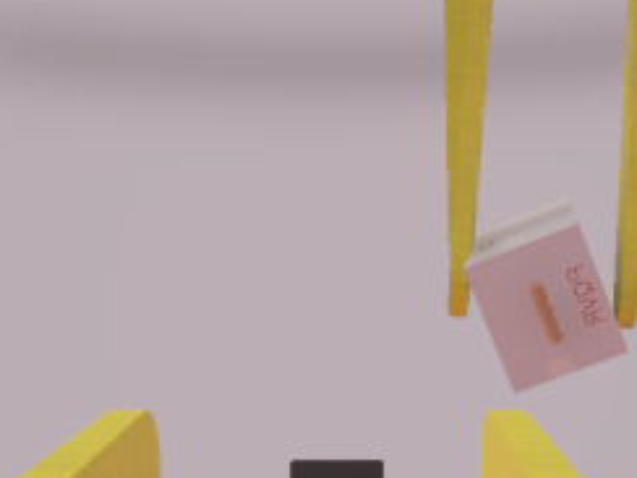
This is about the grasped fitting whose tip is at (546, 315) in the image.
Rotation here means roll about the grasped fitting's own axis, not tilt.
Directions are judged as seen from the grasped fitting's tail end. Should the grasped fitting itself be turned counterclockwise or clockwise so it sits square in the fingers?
counterclockwise
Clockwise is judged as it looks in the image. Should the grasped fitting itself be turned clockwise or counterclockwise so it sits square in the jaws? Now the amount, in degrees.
clockwise, 25 degrees
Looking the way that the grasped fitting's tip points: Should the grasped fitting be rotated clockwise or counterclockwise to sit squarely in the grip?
counterclockwise
